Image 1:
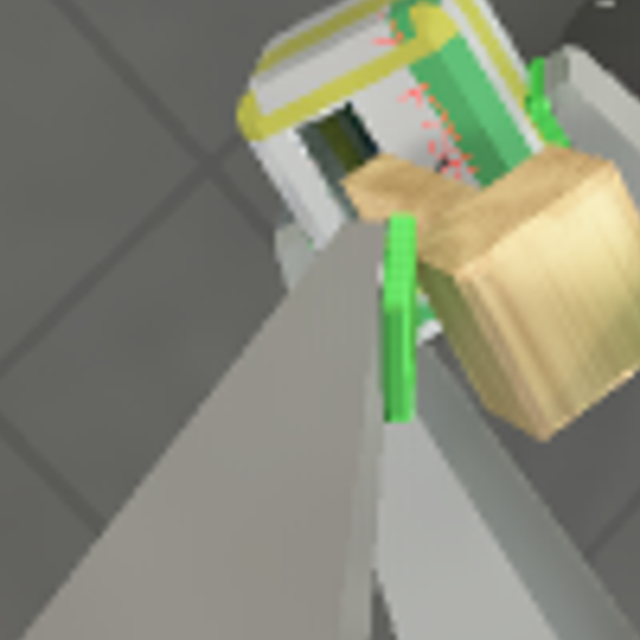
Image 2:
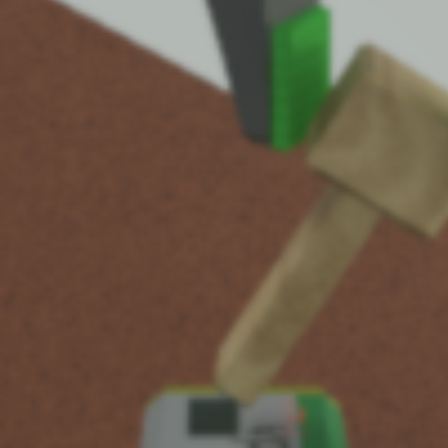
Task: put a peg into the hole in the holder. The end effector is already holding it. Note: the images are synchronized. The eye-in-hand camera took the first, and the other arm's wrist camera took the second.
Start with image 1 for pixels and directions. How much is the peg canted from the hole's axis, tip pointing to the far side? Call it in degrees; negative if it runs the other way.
21
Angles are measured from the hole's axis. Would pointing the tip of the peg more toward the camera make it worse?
No
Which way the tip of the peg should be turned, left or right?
It should be turned to the right.
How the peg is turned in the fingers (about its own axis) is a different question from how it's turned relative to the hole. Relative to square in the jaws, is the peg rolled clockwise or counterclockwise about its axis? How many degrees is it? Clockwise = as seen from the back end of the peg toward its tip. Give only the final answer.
counterclockwise, 29°
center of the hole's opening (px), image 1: (355, 172)
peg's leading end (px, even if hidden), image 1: (388, 216)
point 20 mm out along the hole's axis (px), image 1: (327, 257)
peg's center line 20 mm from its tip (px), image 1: (473, 254)
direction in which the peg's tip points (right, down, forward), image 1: [-0.43, -0.02, 0.90]
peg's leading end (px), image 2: (233, 380)
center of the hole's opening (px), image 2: (213, 415)
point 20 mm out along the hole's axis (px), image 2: (212, 257)
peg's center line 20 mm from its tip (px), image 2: (324, 245)
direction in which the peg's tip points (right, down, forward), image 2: [-0.52, 0.80, 0.29]
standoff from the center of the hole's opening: 6 mm
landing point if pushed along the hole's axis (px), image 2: (233, 426)
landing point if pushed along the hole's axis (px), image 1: (395, 191)
